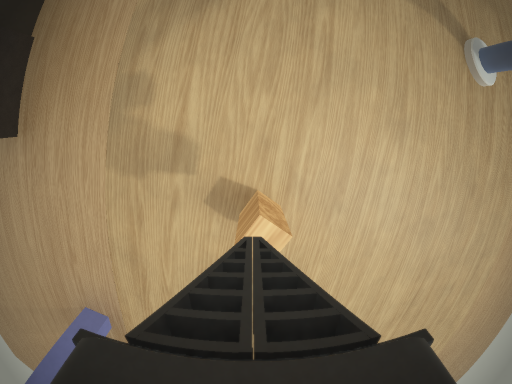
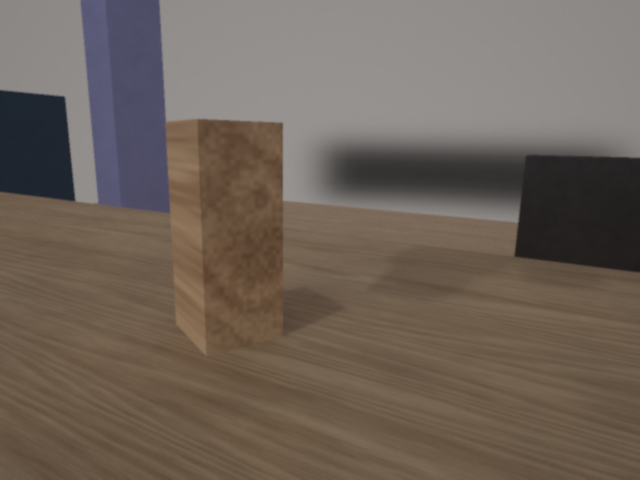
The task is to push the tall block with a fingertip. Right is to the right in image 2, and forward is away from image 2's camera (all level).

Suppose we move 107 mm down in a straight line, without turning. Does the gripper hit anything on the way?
Yes
